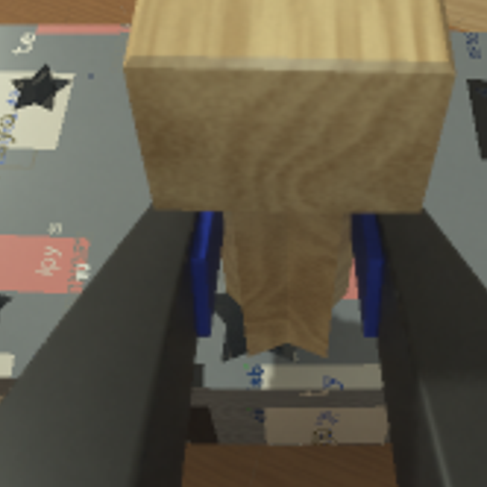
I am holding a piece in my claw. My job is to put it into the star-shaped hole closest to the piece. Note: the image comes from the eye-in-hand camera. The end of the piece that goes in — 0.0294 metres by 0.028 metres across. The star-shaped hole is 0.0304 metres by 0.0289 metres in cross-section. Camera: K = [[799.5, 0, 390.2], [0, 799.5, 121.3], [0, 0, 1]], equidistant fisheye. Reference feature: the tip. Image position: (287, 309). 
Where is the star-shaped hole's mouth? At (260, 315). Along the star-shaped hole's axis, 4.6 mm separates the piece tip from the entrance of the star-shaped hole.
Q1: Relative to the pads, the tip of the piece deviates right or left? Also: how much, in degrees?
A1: 0°
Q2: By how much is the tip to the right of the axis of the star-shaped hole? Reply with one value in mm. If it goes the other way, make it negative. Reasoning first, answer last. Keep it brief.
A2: Tip at (287, 309), star-shaped hole at (260, 315)
Gap along the axis ≈ 4.6 mm
Pushed straight in, it lands at (287, 318)
Its miss has a component of 26.1 px right
Scale that way ≈ 4.09 px/mm
Offset = 26.1 / 4.09 = 6.4 mm
=> 6.4
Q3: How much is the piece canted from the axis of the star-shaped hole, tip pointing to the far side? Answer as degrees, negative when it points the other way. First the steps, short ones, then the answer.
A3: Tip at (287, 309)
50 mm back along its center line: (287, 194)
If it were straight, that would be at (286, 187)
The difference has a component of 6.8 px to the near side
At about 4.36 px/mm, that's 6.8 / 4.36 = 1.6 mm
Its top leans asin(1.6 / 50) = 2° that way, so its tip points to the far side
=> 2
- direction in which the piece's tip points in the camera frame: [-0.11, 0.63, 0.77]
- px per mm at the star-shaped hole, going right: 4.1
